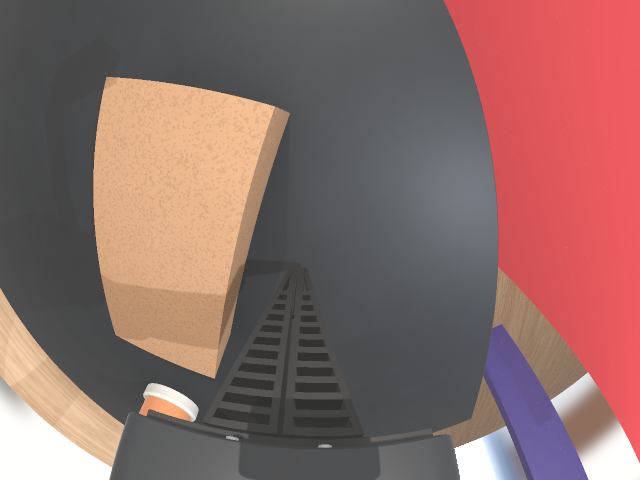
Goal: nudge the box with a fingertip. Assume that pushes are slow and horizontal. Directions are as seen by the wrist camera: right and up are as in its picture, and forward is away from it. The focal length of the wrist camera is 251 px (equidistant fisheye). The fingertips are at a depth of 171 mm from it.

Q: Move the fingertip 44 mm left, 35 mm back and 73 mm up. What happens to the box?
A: It slides, and turns counterclockwise by about 25° (seen from above).

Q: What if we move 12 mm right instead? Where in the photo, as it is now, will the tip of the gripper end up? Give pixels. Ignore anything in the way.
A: (315, 270)
